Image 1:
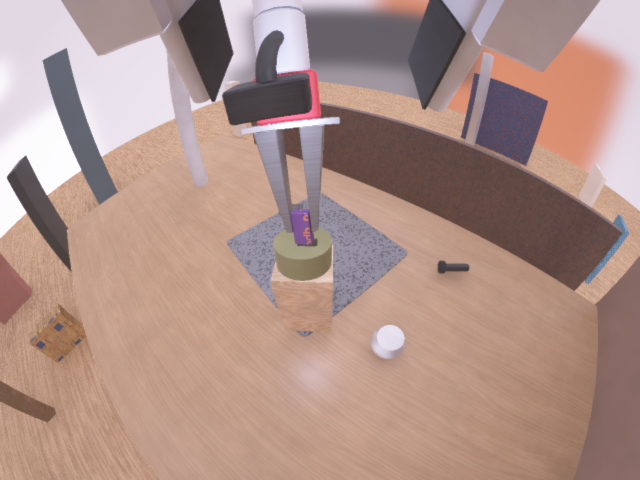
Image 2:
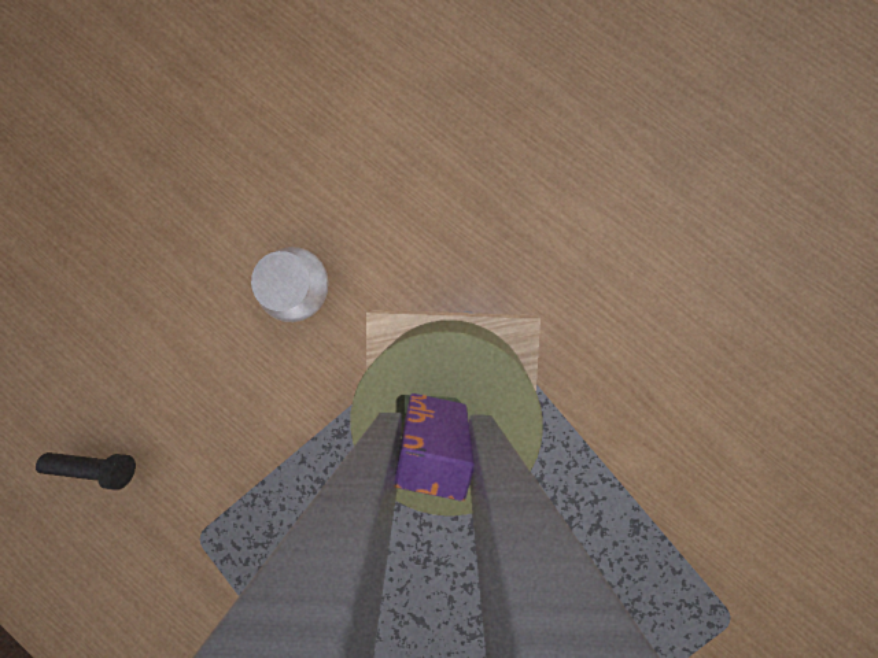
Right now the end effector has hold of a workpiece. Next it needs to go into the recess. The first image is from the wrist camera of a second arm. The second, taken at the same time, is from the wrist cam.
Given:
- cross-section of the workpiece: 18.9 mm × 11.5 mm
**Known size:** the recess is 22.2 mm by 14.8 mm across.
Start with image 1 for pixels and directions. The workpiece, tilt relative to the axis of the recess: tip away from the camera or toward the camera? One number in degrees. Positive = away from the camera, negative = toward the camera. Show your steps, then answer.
If it were straight, the workpiece would be seen about 54° from end-on
It's seen about 61° from end-on
Its tail end leans 61 - 54 = 7° away from the camera, so its tip points toward the camera
So: -7
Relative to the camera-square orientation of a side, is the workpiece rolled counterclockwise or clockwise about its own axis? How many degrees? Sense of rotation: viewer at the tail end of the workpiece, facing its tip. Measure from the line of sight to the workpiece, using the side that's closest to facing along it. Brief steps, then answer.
Across its tip, its midline runs from (297, 241) to (312, 242)
Square to the camera, that would run from (296, 243) to (312, 241)
So it's rolled about 21° clockwise
So: clockwise, 21°
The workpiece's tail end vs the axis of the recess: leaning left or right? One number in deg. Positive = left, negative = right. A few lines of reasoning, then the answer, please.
Tip at (304, 242)
30 mm back along its center line: (301, 217)
If it were straight, that would be at (303, 218)
The difference has a component of 1.8 px left
At about 0.97 px/mm, that's 1.8 / 0.97 = 1.9 mm
Its tail end leans asin(1.9 / 30) = 4° that way, so its tip points right
So: 4
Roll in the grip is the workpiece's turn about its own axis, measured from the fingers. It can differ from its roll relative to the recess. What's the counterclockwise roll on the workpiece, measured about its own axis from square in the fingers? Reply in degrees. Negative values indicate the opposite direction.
-11
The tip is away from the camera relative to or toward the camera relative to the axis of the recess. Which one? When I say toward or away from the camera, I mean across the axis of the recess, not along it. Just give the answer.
toward
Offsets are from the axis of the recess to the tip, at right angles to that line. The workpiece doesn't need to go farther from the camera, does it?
Yes, it does.
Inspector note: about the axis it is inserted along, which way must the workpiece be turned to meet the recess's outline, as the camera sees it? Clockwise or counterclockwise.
counterclockwise
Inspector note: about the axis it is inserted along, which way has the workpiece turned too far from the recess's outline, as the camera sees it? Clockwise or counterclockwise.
clockwise
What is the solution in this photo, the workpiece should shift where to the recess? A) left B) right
B
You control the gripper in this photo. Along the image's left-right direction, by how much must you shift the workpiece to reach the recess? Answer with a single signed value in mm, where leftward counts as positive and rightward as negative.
-2.8 mm
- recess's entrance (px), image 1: (307, 242)
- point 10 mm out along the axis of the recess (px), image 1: (307, 234)
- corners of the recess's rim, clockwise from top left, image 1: (298, 238), (317, 238), (317, 246), (296, 246)
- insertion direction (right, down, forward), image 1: [0.02, 0.81, 0.58]
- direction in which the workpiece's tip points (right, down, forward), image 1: [0.09, 0.87, 0.49]
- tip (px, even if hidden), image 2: (435, 413)
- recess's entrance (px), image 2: (428, 417)
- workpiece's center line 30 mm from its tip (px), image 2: (434, 462)
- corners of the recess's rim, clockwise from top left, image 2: (395, 394), (461, 397), (460, 440), (395, 436)
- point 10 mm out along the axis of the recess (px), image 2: (424, 428)
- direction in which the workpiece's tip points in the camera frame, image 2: [0.02, -0.25, 0.97]
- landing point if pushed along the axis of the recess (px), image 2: (435, 411)
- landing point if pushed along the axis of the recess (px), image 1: (304, 243)
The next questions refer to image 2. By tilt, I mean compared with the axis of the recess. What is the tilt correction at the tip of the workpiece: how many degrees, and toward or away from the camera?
5° away from the camera
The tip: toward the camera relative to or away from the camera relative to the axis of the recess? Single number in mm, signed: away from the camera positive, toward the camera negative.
-2.6
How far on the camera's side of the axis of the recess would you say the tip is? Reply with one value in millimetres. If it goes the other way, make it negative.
2.6
